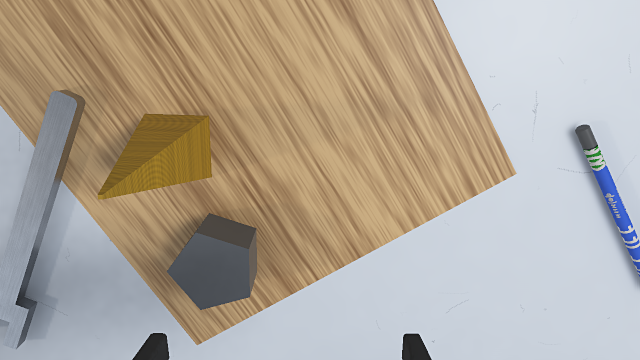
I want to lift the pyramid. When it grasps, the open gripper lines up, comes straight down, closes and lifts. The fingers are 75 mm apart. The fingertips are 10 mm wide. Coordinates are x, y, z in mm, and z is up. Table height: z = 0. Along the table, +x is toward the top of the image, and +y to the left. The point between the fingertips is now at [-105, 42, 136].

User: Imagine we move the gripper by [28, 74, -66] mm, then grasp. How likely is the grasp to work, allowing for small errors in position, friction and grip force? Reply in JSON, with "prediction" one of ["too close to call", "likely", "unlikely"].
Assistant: {"prediction": "too close to call"}

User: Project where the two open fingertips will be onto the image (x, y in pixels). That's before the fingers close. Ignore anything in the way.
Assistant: [47, 196] and [213, 196]
